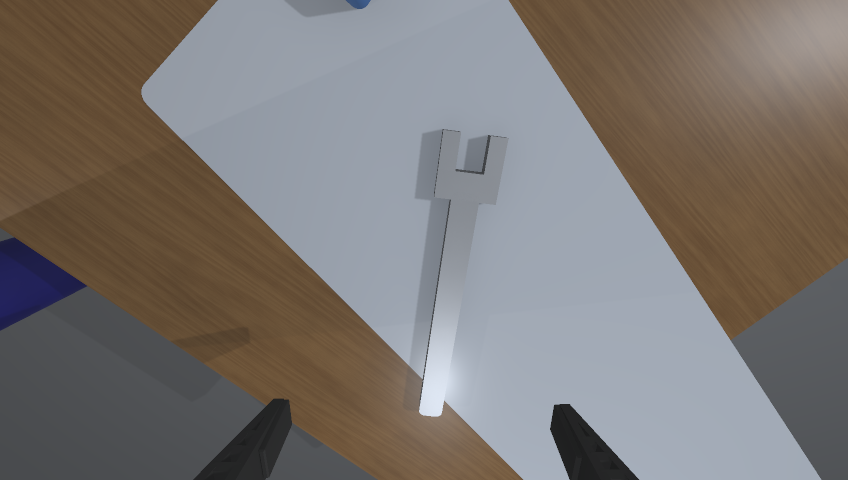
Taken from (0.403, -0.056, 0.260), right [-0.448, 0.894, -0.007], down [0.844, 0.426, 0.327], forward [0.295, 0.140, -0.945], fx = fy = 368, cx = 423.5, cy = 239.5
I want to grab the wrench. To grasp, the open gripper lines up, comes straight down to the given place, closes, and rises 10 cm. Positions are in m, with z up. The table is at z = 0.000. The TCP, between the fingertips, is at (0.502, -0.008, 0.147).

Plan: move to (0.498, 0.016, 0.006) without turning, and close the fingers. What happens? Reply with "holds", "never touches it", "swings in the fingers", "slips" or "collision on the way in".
holds

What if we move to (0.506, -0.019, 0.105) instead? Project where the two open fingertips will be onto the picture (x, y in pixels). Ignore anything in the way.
(296, 343) and (500, 347)

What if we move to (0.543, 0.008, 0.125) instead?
(308, 448) and (517, 452)

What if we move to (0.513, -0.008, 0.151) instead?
(277, 440) and (538, 445)

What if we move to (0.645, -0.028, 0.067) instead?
(233, 457) and (378, 460)

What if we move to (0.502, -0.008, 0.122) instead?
(310, 369) and (533, 373)
